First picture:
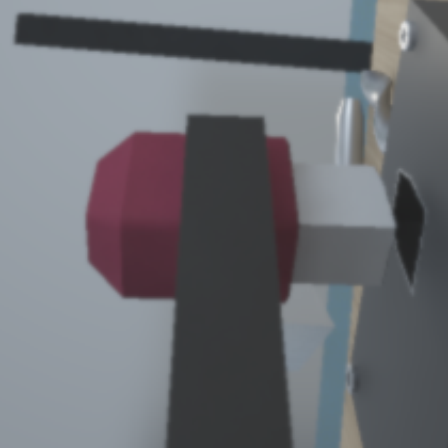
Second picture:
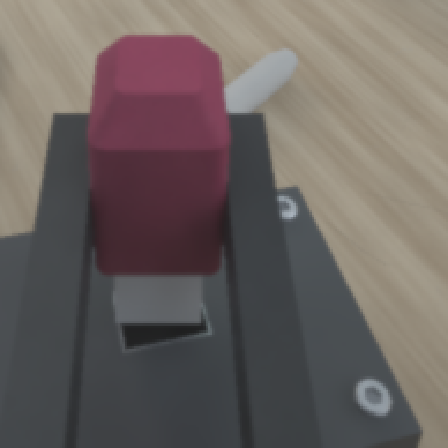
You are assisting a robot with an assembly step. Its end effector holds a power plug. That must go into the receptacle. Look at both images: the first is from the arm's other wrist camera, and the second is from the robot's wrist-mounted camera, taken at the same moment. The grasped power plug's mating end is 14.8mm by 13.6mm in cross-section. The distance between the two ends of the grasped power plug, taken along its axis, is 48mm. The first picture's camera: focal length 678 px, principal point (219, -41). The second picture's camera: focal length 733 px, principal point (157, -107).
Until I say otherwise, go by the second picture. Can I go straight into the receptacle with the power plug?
Not yet. Twist the power plug 13° anticlockwise, as seen from its tail end. Then push it straight in.
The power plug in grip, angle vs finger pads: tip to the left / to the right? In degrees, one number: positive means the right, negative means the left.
0
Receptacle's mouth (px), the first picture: (406, 222)
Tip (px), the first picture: (379, 219)
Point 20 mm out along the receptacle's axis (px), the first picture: (287, 212)
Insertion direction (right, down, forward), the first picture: [1.00, 0.08, 0.01]
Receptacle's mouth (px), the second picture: (157, 298)
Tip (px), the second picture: (158, 280)
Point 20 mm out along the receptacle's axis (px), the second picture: (161, 216)
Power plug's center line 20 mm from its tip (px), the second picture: (158, 199)
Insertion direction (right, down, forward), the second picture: [-0.03, 0.90, 0.44]
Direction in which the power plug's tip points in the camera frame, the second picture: [0.00, 0.89, 0.46]
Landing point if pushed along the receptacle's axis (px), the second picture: (157, 298)
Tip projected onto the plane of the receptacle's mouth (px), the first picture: (406, 222)
